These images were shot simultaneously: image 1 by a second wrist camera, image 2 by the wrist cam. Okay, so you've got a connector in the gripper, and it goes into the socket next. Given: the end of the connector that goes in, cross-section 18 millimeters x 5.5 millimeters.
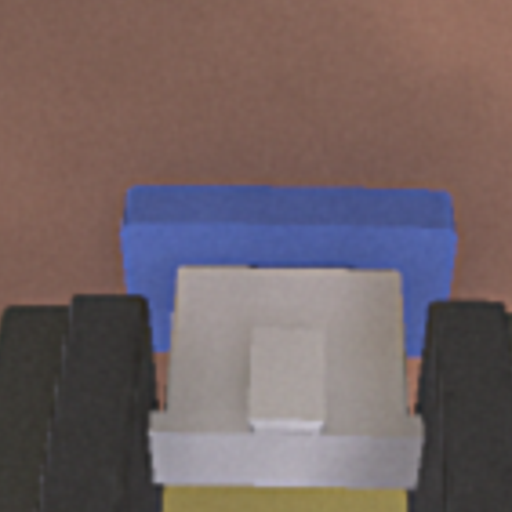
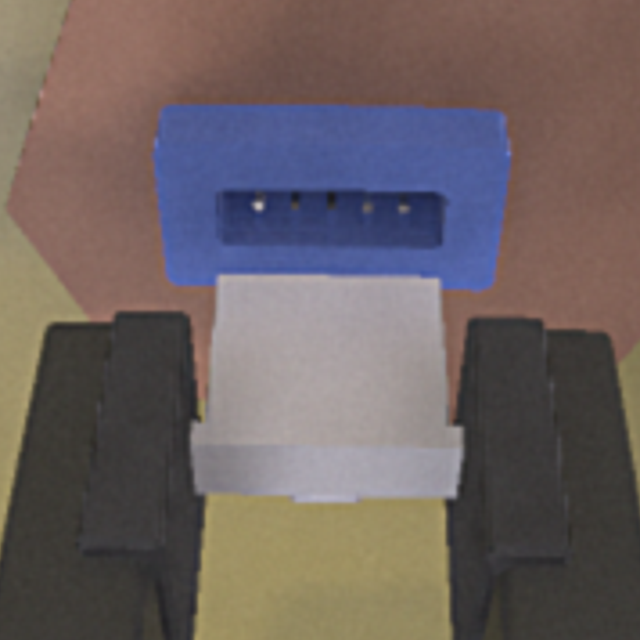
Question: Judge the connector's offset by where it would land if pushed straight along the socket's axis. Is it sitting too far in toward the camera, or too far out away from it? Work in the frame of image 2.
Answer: Too far out away from it

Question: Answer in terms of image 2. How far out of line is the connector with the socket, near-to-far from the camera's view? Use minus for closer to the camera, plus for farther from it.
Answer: +4.6 mm
